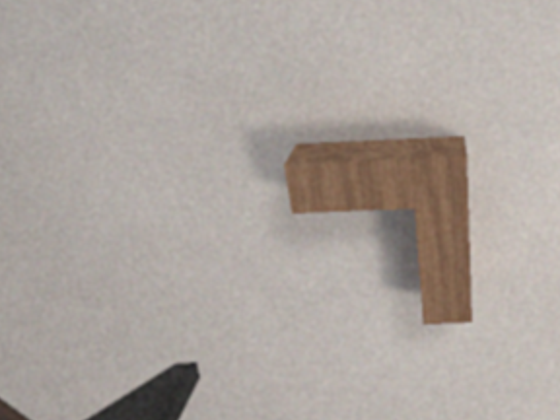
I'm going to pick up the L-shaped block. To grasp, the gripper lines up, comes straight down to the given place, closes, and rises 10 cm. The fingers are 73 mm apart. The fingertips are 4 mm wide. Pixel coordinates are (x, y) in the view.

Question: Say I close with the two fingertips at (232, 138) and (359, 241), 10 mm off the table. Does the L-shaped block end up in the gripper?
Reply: No
